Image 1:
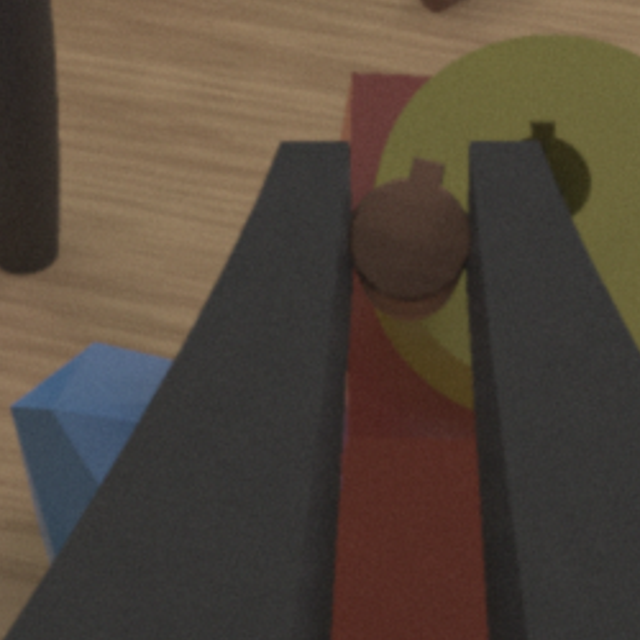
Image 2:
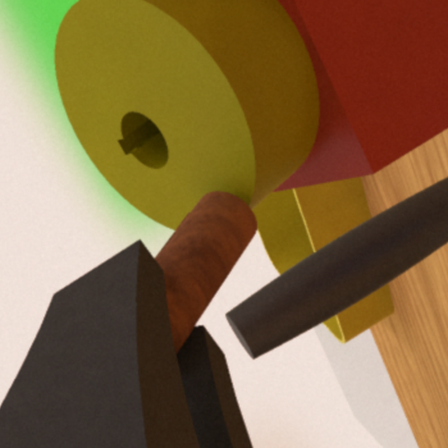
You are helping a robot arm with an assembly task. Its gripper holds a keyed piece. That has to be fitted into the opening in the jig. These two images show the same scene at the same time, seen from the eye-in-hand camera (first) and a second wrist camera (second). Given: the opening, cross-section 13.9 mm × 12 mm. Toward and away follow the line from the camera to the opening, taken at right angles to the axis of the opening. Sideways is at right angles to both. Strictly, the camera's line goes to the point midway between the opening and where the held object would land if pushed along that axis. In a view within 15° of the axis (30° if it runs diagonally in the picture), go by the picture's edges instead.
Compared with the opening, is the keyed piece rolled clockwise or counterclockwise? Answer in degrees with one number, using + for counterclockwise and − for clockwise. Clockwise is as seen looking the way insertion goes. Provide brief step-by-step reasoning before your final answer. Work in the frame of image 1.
Across its tip, its midline runs from (365, 261) to (452, 283)
Matched to the opening, that would run from (364, 272) to (453, 273)
So it's rolled about 14° clockwise
So: -14
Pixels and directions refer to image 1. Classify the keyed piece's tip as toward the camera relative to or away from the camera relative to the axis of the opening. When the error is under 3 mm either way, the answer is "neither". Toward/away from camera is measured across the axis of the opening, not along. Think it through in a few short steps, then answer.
Image 1: tip at (408, 272), opening at (544, 179)
Image 2: tip at (228, 216), opening at (144, 140)
Let g be the gap along the axis, d the offset away from image 1's camera, and s the offset to the right in image 1
s ≈ -9.7 mm
In image 1 it looks -18.1 mm out along the axis: 0.41 g + 0.91 d + 0.06 s = -18.1
In image 2 it looks -4.3 mm out along the axis: 0.82 g + 0.45 d - 0.35 s = -4.3
Solving: g = 1.6 mm, d = -20.0 mm
So: toward
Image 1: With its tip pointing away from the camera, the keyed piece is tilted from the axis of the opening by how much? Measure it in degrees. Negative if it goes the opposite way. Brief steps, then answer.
Tip at (408, 272)
30 mm back along its center line: (409, 246)
If it were straight, that would be at (443, 187)
The difference has a component of 65.4 px toward the camera
At about 9.38 px/mm, that's 65.4 / 9.38 = 7.0 mm
Its back end leans asin(7.0 / 30) = 13° that way, so its tip points away from the camera
So: +13
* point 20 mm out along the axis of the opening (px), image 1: (581, 117)
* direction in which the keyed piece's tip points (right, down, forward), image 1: [0.00, 0.12, 0.99]
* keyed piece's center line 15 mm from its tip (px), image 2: (191, 269)
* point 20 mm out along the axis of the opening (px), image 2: (69, 197)
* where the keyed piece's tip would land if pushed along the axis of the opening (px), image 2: (232, 212)
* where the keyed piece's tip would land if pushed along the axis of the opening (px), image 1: (407, 275)
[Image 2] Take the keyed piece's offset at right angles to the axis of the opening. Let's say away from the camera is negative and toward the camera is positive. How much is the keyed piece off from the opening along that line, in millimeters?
+8.1 mm
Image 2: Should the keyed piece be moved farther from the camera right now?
Yes
